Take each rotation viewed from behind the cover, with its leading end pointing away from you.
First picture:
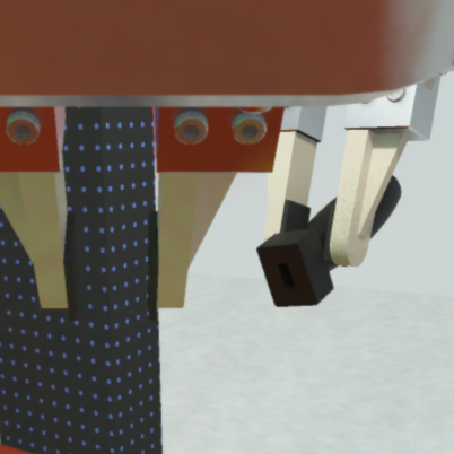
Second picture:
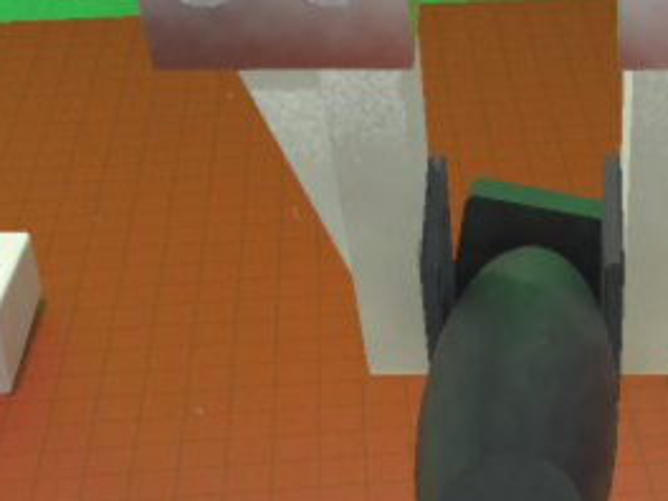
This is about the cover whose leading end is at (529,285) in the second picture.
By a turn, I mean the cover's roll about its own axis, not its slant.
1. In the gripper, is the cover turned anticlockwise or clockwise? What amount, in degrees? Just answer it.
Clockwise, 11°
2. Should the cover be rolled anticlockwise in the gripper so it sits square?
Yes
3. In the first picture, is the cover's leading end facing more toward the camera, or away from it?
Toward
